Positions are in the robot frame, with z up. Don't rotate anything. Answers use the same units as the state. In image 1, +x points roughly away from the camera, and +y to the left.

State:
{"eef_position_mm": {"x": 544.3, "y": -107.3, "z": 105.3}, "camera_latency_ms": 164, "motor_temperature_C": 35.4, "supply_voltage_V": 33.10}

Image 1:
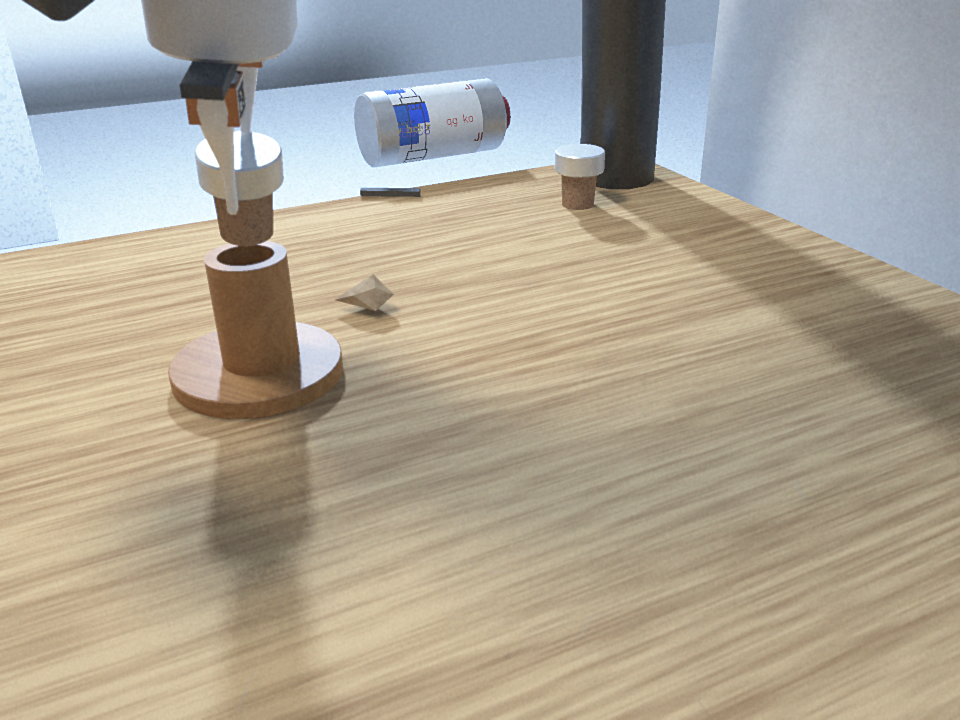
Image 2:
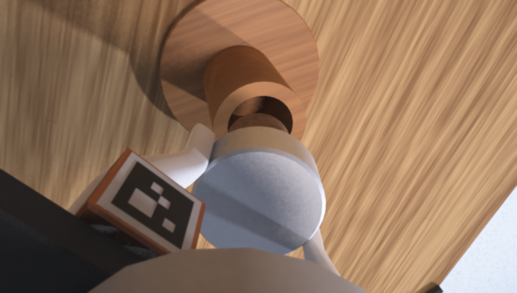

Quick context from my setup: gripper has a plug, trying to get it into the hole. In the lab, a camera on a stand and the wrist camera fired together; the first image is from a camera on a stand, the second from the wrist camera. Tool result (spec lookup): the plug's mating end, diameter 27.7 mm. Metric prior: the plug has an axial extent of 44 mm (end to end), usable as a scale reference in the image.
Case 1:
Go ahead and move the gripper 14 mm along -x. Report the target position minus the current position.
{"x": -14.0, "y": 0.0, "z": 0.0}
